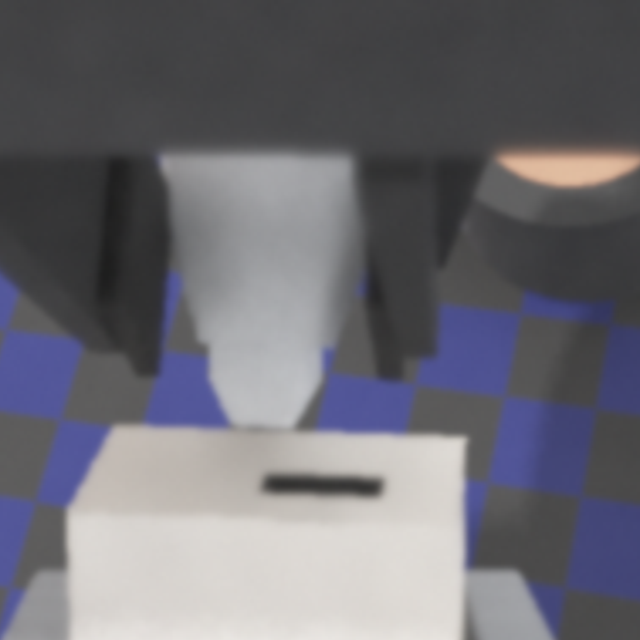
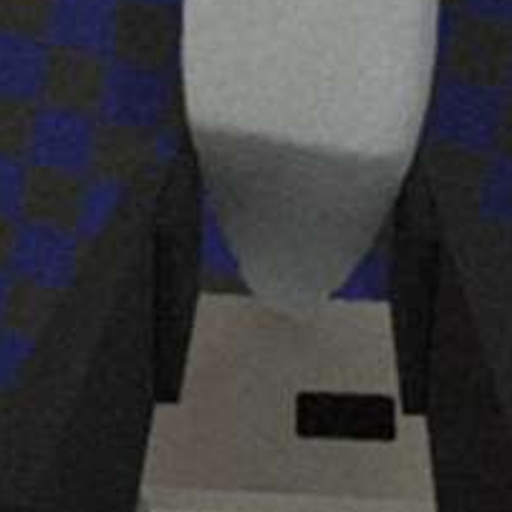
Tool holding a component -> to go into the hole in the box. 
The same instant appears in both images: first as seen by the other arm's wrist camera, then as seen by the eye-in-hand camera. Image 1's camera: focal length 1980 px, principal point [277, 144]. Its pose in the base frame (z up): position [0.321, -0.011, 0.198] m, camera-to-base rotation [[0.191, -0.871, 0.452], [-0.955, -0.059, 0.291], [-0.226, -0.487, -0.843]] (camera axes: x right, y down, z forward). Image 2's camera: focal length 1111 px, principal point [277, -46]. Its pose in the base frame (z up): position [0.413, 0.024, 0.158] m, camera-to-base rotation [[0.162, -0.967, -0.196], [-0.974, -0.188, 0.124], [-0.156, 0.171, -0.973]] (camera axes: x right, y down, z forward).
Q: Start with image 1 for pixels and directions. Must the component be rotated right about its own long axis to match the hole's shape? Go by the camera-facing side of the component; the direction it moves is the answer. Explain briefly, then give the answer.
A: Across its tip, its midline runs from [236, 425] to [287, 427]
Matched to the hole, that would run from [233, 425] to [290, 428]
So it's rolled about 22° left
Answer: Yes
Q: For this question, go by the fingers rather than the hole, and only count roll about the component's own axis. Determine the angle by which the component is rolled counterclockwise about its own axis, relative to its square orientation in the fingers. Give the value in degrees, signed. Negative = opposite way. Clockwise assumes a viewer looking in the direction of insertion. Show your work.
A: Across its tip, its midline runs from [236, 425] to [287, 427]
Square in the fingers, that would run from [233, 425] to [290, 428]
So it's rolled about 22° clockwise
Answer: -22
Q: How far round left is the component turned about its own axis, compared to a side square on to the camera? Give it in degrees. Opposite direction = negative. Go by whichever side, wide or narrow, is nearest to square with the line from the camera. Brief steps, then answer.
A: Across its tip, its midline runs from [236, 425] to [287, 427]
Square to the camera, that would run from [233, 425] to [291, 428]
So it's rolled about 29° left
Answer: 29
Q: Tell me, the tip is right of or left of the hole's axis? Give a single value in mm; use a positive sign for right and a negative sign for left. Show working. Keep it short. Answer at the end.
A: Tip at [262, 426], hole at [322, 485]
Gap along the axis ≈ 0.7 mm
Pushed straight in, it lands at [262, 435]
Its miss has a component of 60.2 px left
Scale that way ≈ 14.74 px/mm
Offset = 60.2 / 14.74 = 4.1 mm
Answer: -4.1
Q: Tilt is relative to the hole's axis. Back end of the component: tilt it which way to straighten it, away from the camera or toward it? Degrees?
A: Toward the camera, 21°
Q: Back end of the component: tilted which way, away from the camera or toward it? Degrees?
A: Away from the camera, 21°
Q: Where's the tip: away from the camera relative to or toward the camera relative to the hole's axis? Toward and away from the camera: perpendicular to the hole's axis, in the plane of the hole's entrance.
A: Away
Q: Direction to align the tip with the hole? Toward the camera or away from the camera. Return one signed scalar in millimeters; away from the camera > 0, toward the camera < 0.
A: -9.0
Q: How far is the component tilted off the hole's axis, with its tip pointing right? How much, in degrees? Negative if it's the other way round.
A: -3
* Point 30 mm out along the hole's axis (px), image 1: [321, 36]
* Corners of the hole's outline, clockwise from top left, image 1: [266, 473], [383, 477], [380, 497], [260, 493]
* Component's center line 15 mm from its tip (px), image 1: [272, 214]
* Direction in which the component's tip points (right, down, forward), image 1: [-0.05, 0.99, -0.13]
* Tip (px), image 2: [286, 305]
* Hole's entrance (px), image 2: [345, 416]
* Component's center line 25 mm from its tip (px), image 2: [304, 69]
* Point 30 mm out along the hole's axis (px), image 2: [379, 273]
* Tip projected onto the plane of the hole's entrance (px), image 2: [286, 308]
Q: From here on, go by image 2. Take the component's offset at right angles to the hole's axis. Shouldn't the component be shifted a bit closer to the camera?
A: Yes
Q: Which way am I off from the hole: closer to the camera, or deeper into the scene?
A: Deeper into the scene.
